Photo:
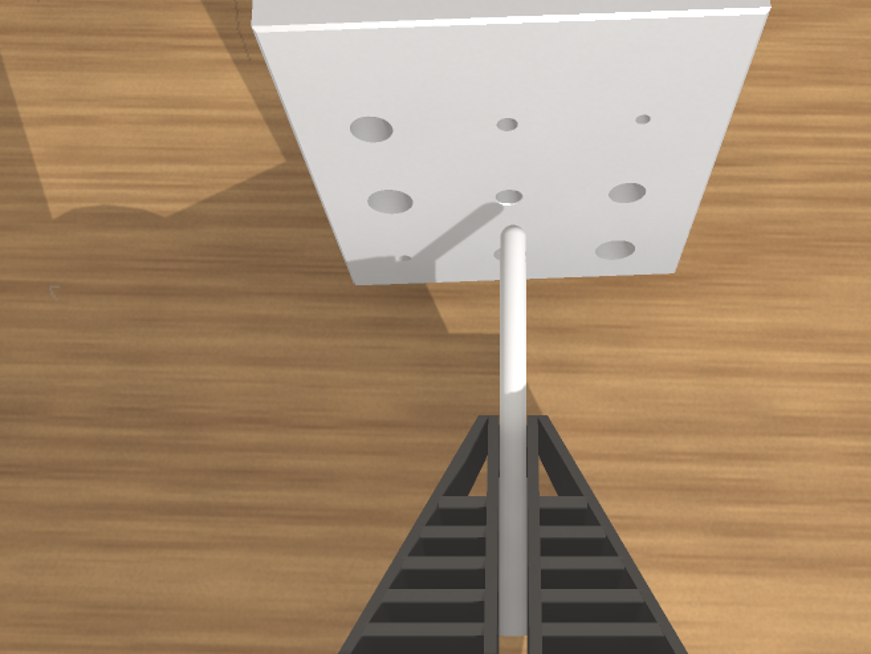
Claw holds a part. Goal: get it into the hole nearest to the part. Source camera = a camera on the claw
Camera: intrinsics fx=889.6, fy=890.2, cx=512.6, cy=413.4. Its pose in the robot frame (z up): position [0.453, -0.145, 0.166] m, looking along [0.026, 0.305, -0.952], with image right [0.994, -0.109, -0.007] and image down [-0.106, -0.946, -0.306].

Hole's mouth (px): (508, 197)
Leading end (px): (513, 226)
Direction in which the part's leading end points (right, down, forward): [0.00, -0.98, 0.22]
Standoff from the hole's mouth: 6 mm
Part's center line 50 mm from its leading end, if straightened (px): (526, 538)
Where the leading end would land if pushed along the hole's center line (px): (511, 194)
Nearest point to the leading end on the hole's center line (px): (510, 228)
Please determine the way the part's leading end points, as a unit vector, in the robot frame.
[0.11, 0.99, 0.09]
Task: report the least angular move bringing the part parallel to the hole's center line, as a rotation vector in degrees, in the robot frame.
[-5, 0, 2]
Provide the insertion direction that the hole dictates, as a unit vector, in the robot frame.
[0.07, 1.00, 0.00]
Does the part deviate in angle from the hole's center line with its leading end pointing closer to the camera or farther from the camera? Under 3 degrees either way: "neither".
Closer
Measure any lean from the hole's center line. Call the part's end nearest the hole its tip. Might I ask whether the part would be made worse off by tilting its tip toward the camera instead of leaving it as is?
Yes
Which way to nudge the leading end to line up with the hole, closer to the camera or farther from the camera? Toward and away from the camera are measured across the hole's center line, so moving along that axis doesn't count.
Farther
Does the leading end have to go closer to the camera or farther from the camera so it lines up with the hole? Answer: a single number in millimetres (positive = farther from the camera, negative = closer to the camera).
1
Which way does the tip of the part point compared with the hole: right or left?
Right
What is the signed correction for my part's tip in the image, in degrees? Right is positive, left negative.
-2°
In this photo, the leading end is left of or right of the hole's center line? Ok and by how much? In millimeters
0 mm
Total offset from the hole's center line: 1 mm
